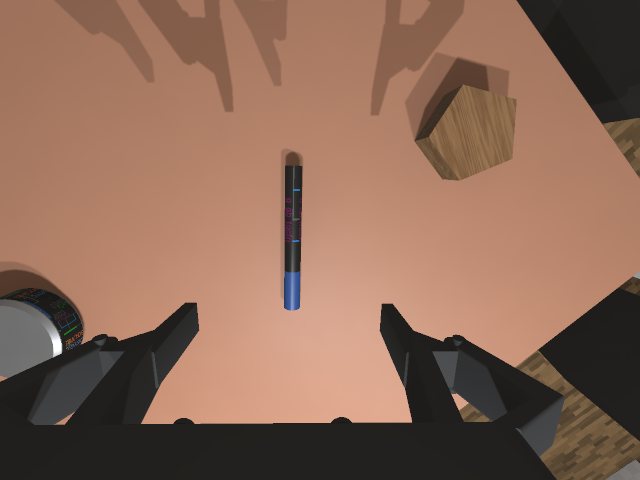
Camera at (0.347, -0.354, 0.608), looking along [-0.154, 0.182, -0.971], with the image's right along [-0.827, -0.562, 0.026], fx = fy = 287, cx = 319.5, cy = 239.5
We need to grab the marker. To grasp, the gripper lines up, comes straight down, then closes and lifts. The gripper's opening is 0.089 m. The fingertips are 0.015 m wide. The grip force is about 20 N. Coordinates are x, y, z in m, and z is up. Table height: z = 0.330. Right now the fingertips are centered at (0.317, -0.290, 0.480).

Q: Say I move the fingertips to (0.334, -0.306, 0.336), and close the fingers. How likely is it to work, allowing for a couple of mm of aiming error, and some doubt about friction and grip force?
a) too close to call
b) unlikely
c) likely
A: c
